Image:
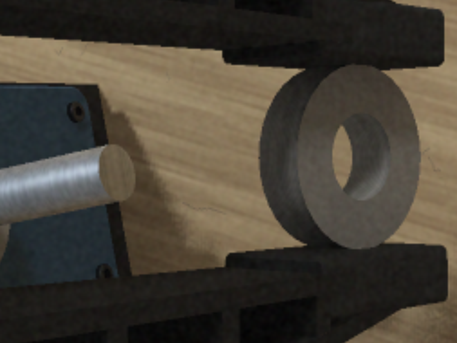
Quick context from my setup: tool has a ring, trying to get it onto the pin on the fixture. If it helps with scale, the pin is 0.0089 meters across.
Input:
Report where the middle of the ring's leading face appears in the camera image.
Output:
(323, 157)
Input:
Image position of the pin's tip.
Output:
(117, 172)
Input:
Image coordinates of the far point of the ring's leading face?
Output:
(381, 147)
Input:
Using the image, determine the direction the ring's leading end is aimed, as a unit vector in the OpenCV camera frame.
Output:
[-0.79, 0.01, 0.62]
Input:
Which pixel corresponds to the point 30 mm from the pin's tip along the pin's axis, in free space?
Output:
(285, 136)
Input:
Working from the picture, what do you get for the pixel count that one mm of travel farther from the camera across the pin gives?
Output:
4.0
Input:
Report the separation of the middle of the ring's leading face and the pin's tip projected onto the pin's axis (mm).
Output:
31.0
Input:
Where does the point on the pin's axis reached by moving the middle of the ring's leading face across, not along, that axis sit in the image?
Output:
(290, 135)
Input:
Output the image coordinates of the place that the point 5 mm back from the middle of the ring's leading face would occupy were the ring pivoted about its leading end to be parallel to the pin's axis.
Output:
(352, 151)
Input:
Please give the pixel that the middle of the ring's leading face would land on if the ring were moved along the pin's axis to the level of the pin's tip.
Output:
(154, 191)
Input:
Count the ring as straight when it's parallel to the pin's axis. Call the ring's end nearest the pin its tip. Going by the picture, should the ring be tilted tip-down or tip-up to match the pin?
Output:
tip-down
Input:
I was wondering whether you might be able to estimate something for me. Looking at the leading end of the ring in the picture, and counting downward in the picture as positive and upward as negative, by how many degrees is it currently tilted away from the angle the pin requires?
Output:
-8°
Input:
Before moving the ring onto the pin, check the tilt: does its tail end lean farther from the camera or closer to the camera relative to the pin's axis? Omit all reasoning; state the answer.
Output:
Closer
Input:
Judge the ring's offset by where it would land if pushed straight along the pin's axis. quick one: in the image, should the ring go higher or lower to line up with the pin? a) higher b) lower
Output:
a
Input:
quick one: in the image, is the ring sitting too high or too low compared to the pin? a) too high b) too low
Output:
b
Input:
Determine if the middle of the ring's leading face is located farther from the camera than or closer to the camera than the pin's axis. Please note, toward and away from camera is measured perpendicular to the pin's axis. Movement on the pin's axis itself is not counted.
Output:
Farther
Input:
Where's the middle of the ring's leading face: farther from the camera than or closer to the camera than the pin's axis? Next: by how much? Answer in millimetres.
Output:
8.5 mm farther
